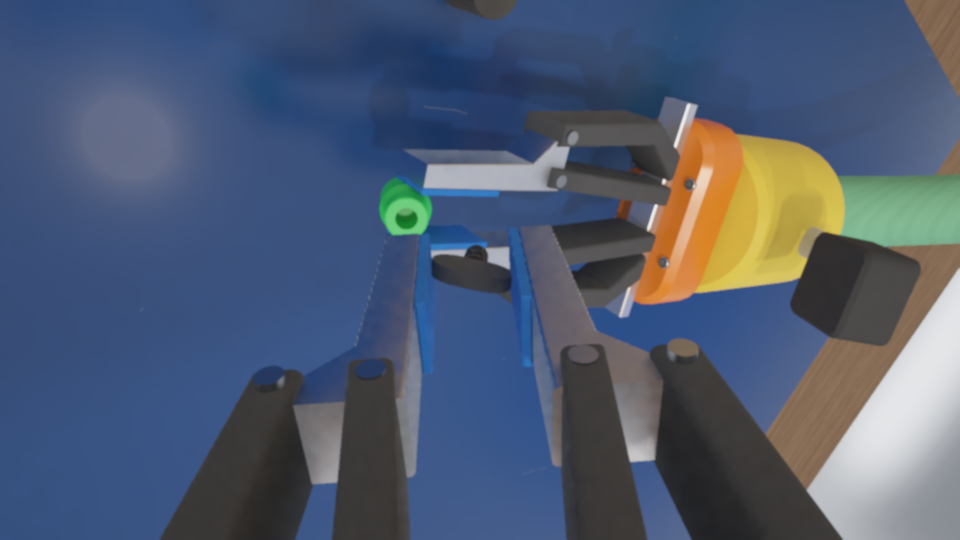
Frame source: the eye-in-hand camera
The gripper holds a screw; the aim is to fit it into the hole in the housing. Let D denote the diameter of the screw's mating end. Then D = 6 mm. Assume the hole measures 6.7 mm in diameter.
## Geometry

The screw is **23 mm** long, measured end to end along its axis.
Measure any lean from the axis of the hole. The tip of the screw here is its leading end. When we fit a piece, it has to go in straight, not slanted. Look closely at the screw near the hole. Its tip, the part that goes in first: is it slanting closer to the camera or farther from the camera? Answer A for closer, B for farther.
B
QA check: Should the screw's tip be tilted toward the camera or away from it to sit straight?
The tip should be tilted 8° toward the camera.
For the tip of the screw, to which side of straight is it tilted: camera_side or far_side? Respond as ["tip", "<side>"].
["tip", "far_side"]
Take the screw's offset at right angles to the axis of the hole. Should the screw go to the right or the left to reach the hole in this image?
The left
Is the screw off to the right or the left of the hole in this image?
The right
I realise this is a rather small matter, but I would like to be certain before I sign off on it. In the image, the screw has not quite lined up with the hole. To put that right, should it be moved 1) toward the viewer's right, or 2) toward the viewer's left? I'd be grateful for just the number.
2
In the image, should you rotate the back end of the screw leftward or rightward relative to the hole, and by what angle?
Rightward, 10°
